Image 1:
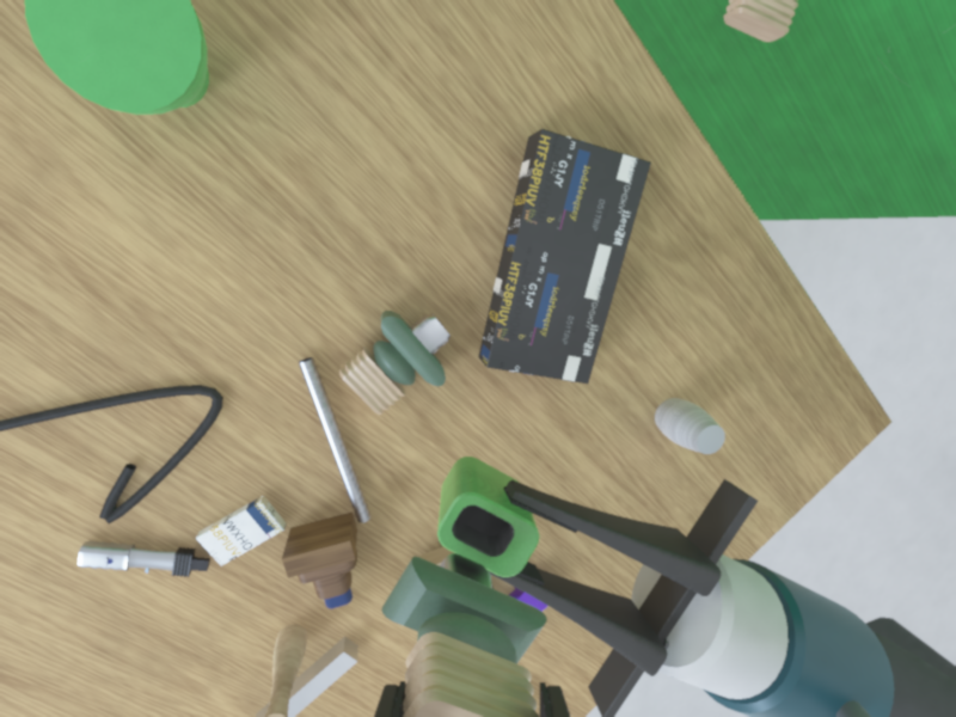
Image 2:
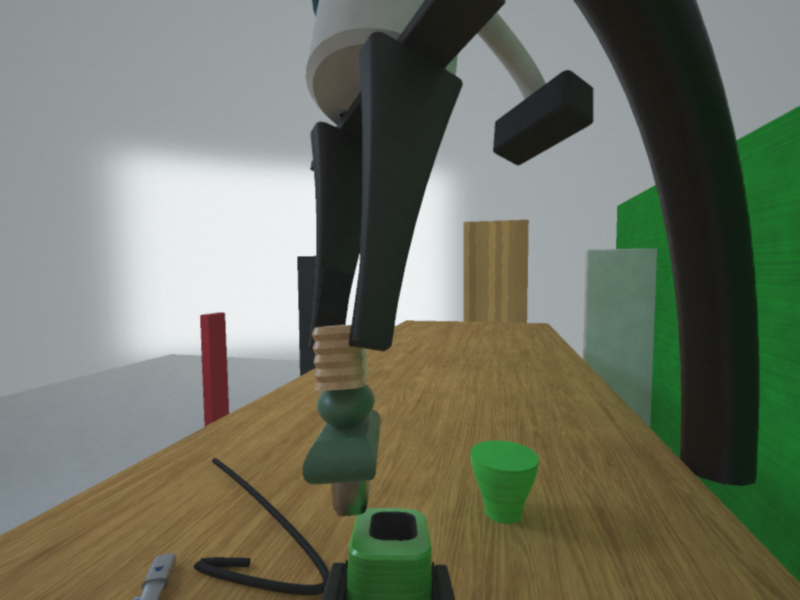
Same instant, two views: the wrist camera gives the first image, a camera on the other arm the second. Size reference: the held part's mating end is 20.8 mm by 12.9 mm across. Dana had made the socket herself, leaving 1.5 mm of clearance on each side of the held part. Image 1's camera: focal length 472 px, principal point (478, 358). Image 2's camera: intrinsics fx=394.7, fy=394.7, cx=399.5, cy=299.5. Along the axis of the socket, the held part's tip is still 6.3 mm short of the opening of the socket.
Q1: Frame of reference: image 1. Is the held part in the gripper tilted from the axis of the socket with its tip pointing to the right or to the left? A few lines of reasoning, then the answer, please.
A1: Tip at (462, 569)
50 mm back along its center line: (470, 683)
If it were straight, that would be at (464, 665)
The difference has a component of 5.3 px to the right
At about 3.37 px/mm, that's 5.3 / 3.37 = 1.6 mm
Its tail end leans asin(1.6 / 50) = 2° that way, so its tip points to the left
Final answer: Left
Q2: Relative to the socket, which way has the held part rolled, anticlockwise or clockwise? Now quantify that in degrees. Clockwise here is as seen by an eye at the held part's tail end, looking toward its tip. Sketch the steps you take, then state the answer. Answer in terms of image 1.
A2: Across its tip, its midline runs from (444, 560) to (481, 576)
Matched to the socket, that would run from (444, 560) to (481, 577)
So it's rolled about 1° anticlockwise
Final answer: 1° anticlockwise
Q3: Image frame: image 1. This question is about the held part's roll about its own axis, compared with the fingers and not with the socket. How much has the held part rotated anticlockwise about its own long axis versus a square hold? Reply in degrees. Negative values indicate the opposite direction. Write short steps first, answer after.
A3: Across its tip, its midline runs from (444, 560) to (481, 576)
Square in the fingers, that would run from (441, 569) to (483, 568)
So it's rolled about 29° clockwise
Final answer: -29
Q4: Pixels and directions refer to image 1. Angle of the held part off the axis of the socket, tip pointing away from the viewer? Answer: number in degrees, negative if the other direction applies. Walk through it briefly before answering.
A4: If it were straight, the held part would be seen about 31° from end-on
It's seen about 39° from end-on
Its tail end leans 39 - 31 = 8° away from the viewer, so its tip points toward the viewer
Final answer: -8
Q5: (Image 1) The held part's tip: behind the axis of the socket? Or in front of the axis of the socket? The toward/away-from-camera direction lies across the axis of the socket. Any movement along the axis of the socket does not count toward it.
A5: Behind
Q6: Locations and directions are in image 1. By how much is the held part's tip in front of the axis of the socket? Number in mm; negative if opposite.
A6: -12.2
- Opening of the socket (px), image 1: (483, 531)
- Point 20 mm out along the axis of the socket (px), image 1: (486, 557)
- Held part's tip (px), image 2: (352, 504)
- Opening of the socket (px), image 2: (393, 524)
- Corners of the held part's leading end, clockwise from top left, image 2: (341, 495), (368, 493), (365, 514), (335, 517)
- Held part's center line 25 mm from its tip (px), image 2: (348, 435)
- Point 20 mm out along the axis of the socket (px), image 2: (394, 467)
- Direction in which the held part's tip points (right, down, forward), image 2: [0.07, 1.00, -0.04]
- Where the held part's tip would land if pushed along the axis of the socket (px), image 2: (352, 522)
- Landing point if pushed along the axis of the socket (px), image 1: (462, 560)
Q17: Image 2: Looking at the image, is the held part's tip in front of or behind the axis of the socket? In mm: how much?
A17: 1.7 mm behind
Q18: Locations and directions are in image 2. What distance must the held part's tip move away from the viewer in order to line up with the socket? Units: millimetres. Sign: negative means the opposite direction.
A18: -1.7
